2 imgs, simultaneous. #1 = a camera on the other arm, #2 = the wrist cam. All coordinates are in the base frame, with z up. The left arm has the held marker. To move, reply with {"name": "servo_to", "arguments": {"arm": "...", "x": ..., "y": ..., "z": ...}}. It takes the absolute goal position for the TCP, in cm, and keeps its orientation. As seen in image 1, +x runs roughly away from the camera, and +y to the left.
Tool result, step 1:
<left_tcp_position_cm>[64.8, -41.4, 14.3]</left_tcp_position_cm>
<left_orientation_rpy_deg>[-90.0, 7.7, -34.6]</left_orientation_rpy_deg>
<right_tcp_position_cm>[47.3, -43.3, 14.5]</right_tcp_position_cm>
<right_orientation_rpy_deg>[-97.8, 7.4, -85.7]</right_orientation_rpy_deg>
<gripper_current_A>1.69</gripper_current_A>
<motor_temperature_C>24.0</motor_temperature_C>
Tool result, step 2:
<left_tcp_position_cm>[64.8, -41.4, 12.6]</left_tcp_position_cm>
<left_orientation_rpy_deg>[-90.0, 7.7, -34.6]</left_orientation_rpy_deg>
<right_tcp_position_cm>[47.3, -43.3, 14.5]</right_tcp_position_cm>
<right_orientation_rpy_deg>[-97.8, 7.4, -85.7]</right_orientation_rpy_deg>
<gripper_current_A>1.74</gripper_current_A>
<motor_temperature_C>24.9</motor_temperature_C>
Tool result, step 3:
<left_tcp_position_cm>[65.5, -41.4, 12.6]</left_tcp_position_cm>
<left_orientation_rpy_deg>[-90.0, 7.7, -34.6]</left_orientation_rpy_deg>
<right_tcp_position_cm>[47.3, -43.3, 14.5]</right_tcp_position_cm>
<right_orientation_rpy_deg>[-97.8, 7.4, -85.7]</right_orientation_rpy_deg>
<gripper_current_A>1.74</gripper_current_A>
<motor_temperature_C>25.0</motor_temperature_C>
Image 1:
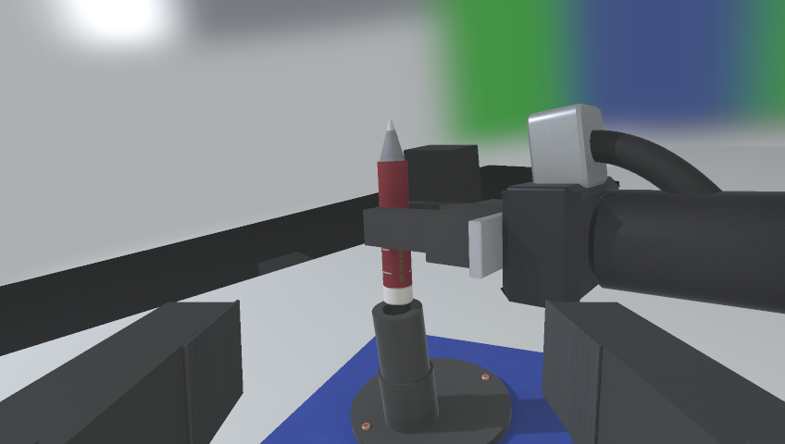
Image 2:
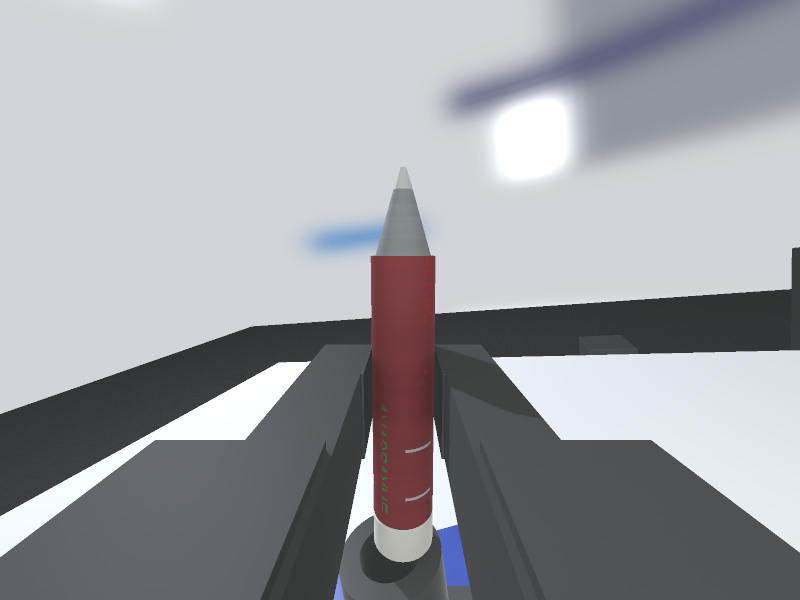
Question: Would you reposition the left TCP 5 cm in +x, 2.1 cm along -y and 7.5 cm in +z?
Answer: {"name": "servo_to", "arguments": {"arm": "left", "x": 70.5, "y": -43.5, "z": 20.1}}
